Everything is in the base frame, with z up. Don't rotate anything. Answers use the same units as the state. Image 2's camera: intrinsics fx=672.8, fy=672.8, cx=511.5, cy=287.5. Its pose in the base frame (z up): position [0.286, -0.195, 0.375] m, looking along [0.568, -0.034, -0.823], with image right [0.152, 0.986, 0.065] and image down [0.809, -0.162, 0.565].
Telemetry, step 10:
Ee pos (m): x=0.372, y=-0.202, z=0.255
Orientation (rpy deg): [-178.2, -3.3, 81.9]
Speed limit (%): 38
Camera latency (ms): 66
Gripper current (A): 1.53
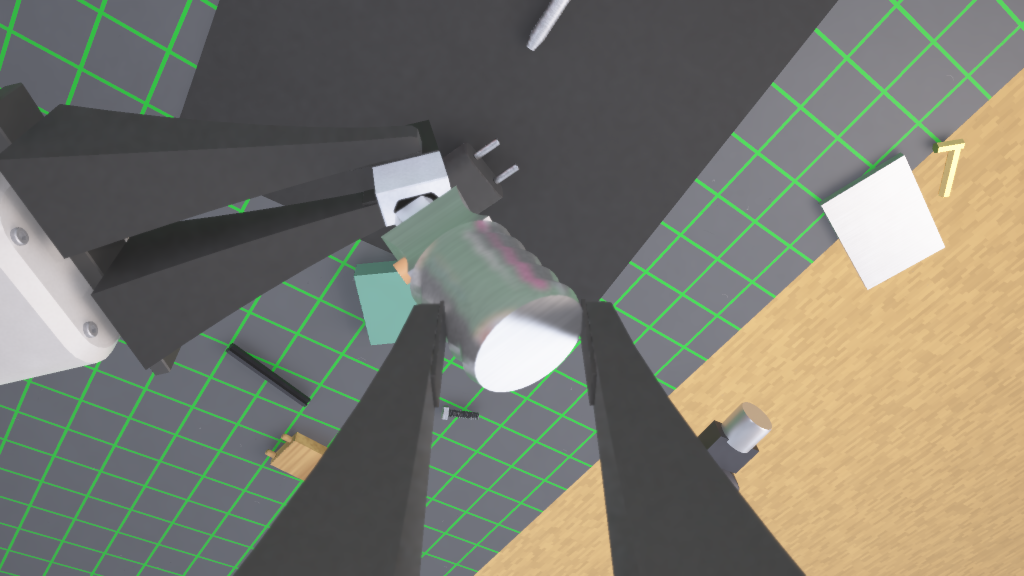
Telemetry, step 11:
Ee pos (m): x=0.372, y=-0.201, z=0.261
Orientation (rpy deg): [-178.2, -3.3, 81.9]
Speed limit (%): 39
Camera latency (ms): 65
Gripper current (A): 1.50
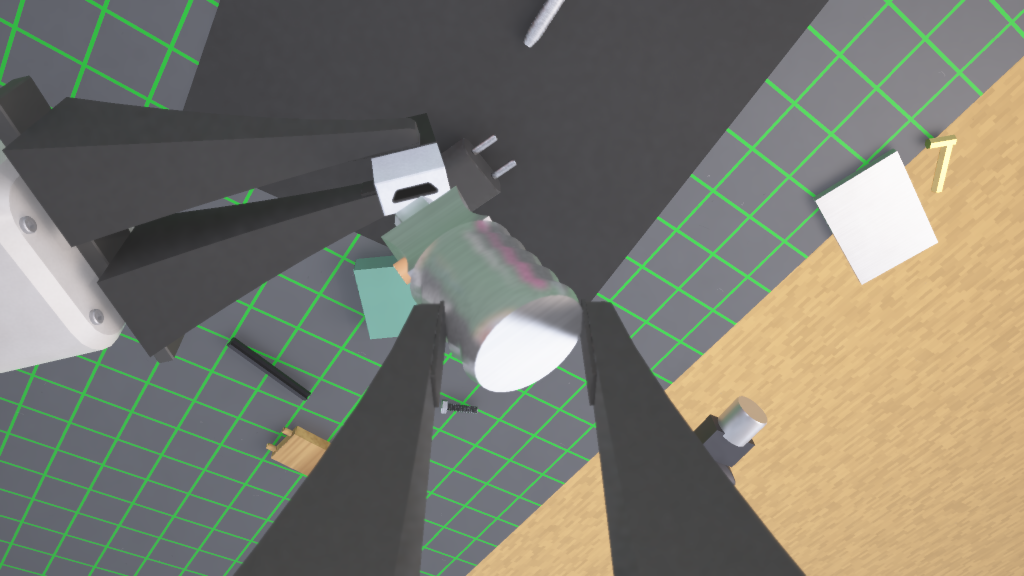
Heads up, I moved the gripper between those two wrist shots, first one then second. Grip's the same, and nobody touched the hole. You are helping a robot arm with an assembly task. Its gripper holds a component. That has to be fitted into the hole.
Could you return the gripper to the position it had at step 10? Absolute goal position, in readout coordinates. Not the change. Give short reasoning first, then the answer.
Now at x=0.372, y=-0.201, z=0.261
Move by x=0.000, y=-0.001, z=-0.006
x: 0.372 + 0.000 = 0.372
y: -0.201 - 0.001 = -0.202
z: 0.261 - 0.006 = 0.255
Answer: x=0.372, y=-0.202, z=0.255

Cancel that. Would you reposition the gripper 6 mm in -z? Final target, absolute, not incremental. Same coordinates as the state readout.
x=0.372, y=-0.201, z=0.255

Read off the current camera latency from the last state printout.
65 ms
